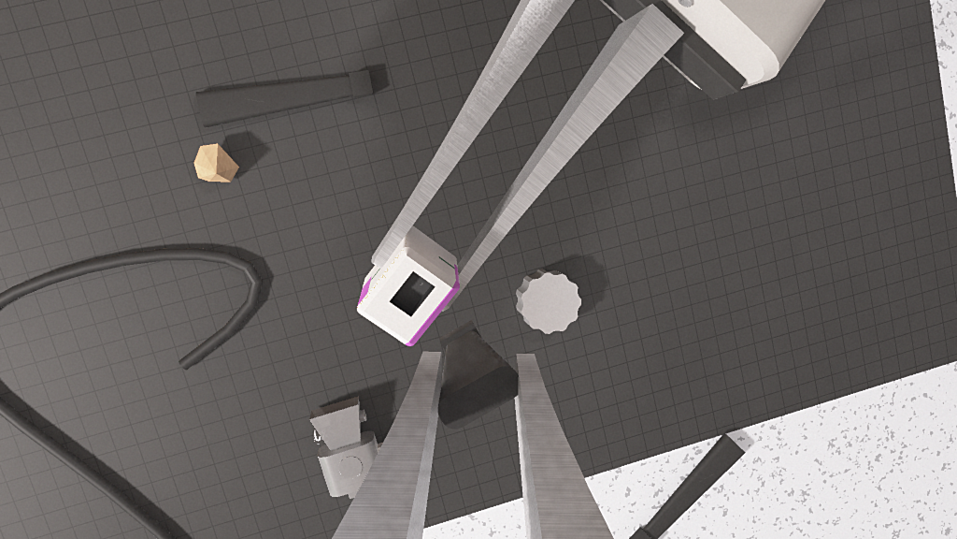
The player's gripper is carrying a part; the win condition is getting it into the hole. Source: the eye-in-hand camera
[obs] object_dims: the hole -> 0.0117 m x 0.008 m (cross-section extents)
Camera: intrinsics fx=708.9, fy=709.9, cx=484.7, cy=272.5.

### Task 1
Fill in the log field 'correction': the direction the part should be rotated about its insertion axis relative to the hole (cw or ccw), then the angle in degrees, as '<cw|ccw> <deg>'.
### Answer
ccw 24
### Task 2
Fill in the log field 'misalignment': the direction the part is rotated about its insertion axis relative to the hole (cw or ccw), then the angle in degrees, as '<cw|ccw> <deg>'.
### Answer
cw 24
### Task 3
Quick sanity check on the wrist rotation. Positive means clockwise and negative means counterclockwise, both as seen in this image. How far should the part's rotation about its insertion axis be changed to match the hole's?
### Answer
-24°
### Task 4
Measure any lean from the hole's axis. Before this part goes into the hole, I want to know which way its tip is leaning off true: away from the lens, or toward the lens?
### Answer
Away from the lens
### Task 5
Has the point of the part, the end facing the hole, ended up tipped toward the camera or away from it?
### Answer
Away from it
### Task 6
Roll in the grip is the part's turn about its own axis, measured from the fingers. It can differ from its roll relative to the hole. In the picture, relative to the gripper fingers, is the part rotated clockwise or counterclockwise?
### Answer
It's rotated counterclockwise.
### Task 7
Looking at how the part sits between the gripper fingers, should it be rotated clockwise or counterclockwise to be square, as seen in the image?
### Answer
Clockwise
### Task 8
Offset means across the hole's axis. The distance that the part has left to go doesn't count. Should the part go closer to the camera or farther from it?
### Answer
Closer
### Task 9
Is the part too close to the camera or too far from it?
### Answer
Too far
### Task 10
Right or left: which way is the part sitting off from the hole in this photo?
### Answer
right
